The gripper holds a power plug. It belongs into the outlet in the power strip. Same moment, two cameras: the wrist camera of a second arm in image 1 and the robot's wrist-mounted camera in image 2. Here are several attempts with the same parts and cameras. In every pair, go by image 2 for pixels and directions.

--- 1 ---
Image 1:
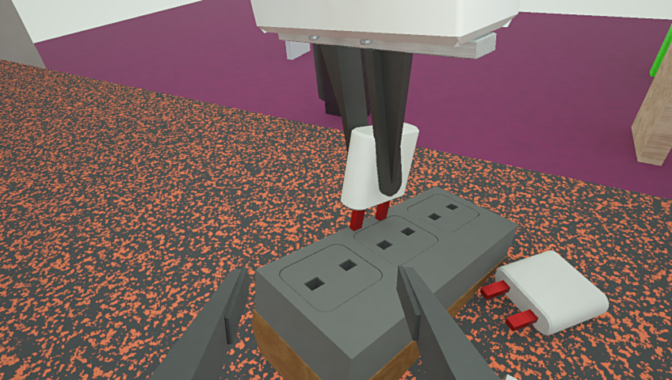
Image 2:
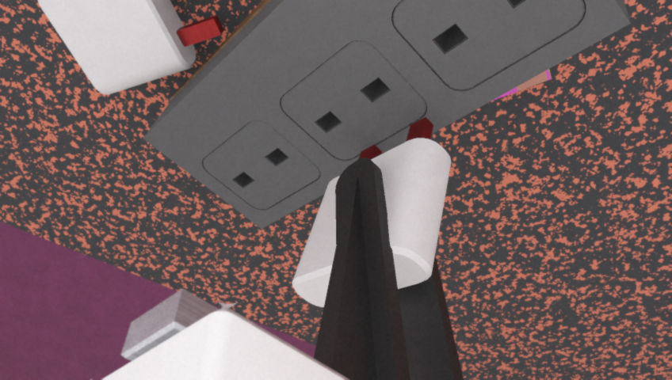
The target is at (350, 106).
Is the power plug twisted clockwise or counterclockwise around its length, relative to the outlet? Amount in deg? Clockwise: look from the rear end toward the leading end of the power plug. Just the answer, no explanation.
Clockwise, 1°

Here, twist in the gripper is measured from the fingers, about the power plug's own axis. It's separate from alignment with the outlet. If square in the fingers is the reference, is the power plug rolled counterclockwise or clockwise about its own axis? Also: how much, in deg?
Counterclockwise, 5°

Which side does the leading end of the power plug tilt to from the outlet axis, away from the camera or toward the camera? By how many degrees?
Toward, 3°
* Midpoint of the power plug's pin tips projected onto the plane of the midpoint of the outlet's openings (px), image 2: (397, 133)
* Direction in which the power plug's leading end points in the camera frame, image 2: [0.26, -0.74, 0.63]

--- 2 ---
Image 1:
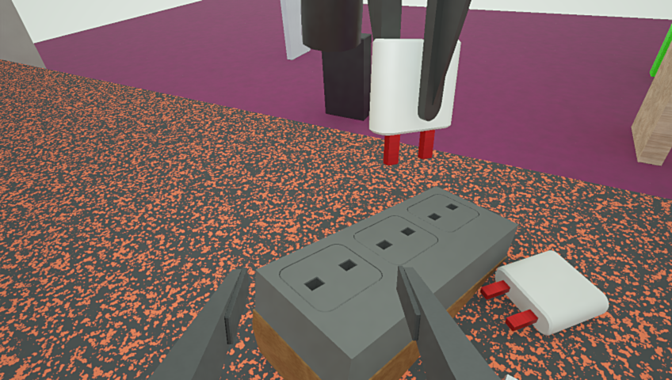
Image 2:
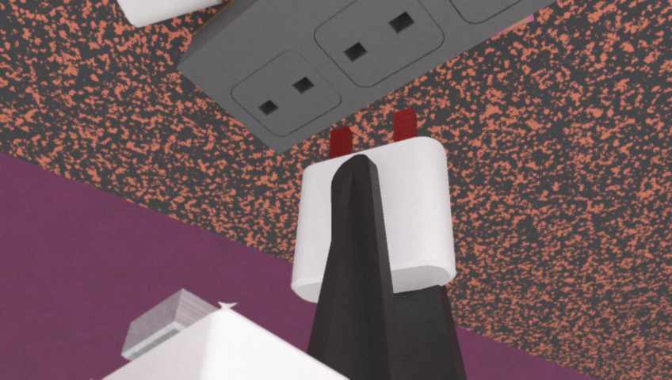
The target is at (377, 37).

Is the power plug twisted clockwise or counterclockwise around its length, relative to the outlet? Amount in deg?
Clockwise, 15°

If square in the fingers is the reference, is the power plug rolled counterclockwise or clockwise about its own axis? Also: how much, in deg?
Clockwise, 15°

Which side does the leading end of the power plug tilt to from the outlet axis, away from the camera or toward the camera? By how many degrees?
Toward, 6°
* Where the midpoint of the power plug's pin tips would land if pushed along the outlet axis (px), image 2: (385, 38)
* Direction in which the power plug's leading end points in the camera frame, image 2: [0.05, -0.83, 0.56]

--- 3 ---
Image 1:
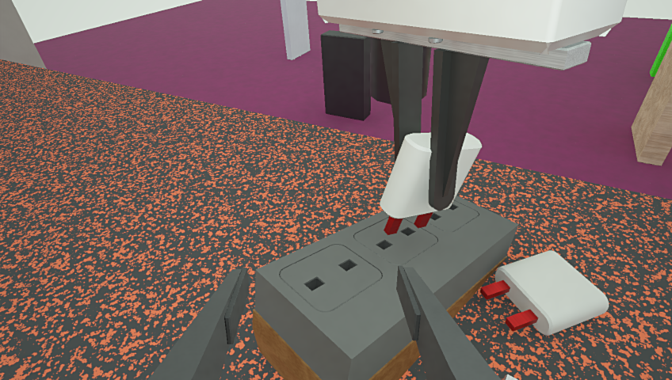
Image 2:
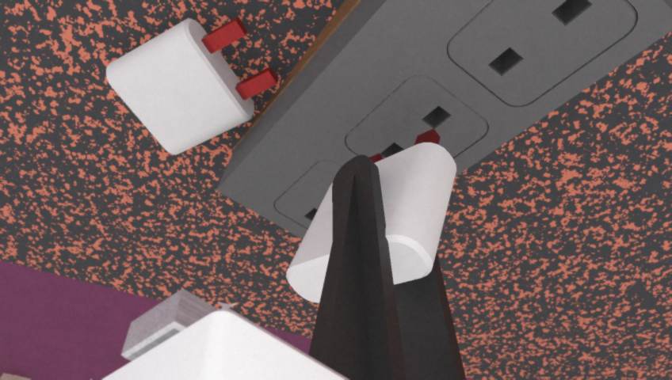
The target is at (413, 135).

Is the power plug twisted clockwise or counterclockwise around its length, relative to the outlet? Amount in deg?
Clockwise, 14°

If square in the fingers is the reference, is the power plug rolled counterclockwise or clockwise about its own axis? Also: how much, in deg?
0°

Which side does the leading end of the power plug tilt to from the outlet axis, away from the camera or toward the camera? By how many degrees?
Away, 6°
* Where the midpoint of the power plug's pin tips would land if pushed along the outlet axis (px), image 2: (403, 135)
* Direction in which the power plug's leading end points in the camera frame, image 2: [0.31, -0.64, 0.70]

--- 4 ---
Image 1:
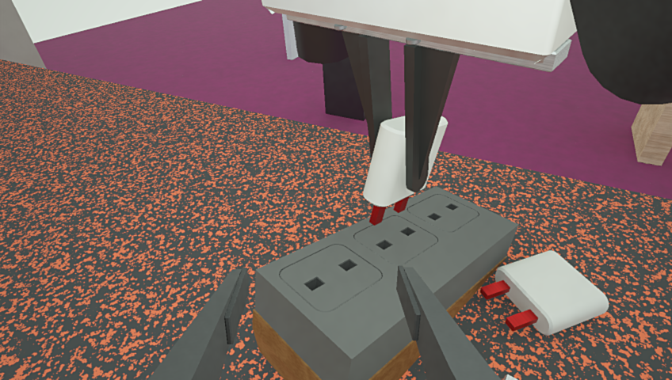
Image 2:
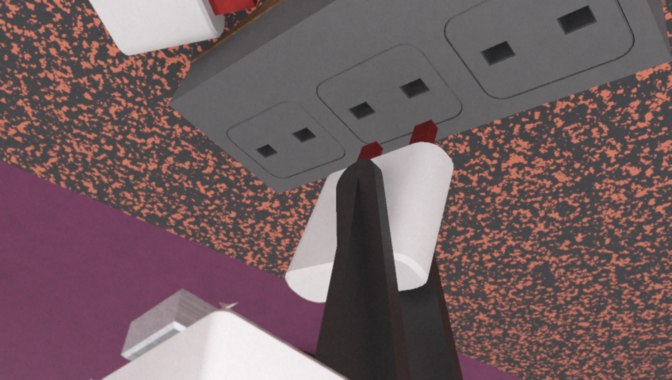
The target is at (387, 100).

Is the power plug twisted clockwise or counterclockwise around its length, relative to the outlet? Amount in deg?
Counterclockwise, 1°

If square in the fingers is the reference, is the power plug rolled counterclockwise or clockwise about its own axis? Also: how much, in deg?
0°

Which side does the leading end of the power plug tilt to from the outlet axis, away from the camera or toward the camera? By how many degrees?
Away, 3°
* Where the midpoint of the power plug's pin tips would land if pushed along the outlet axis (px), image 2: (404, 113)
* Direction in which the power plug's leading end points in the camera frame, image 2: [0.30, -0.74, 0.60]

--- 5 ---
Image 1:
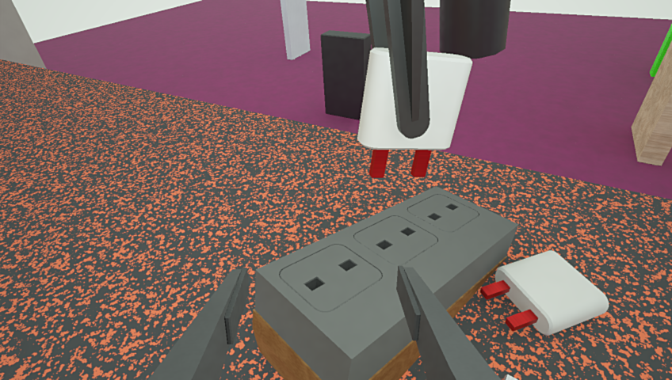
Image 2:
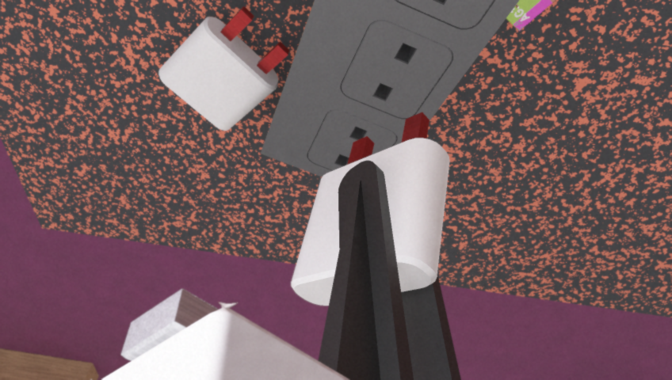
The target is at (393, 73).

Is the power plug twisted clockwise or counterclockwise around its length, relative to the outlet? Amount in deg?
Clockwise, 29°

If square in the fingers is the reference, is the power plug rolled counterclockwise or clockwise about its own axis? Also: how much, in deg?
0°

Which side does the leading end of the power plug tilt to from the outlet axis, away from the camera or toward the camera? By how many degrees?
0°
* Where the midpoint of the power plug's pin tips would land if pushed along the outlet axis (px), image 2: (406, 48)
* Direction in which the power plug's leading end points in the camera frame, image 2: [0.21, -0.79, 0.58]
